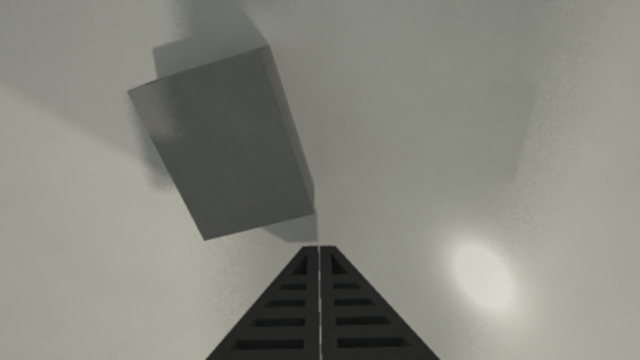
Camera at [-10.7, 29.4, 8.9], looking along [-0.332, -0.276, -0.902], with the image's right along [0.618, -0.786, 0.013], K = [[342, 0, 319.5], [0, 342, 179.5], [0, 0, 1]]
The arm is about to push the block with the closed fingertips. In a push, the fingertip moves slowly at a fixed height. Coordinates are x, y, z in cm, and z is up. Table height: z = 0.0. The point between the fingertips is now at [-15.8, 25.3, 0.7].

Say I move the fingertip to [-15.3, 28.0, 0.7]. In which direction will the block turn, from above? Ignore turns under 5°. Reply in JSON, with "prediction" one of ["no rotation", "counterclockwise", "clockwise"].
{"prediction": "clockwise"}

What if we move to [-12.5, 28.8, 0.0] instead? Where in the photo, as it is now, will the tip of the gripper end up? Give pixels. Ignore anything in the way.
[292, 97]

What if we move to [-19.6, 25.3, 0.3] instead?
[250, 321]
